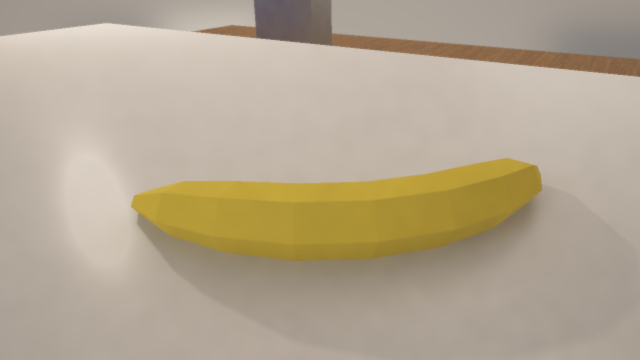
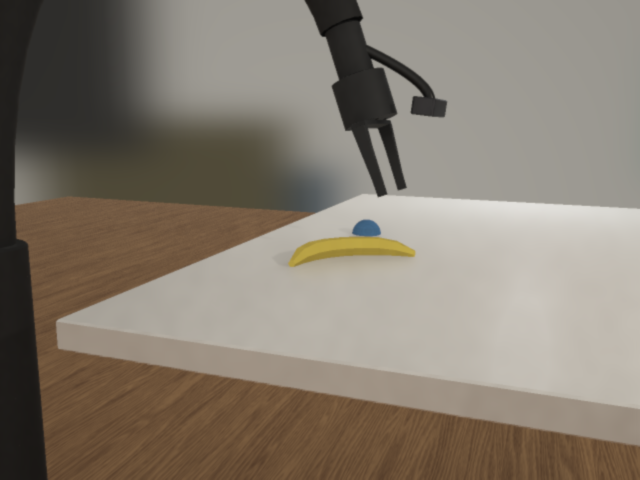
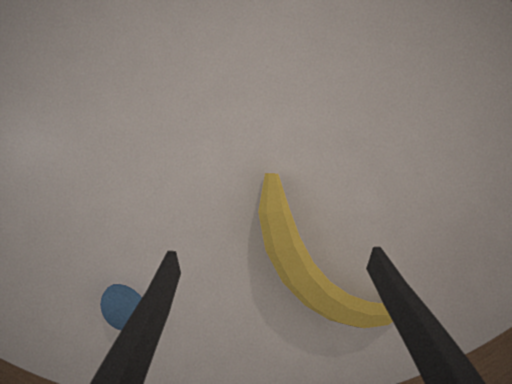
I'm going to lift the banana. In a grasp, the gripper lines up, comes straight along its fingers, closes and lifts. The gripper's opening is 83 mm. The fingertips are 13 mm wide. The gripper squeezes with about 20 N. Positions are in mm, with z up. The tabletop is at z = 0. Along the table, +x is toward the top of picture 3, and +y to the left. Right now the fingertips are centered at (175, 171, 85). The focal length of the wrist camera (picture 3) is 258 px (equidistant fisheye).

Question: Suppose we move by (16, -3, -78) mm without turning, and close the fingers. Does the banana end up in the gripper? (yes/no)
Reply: yes
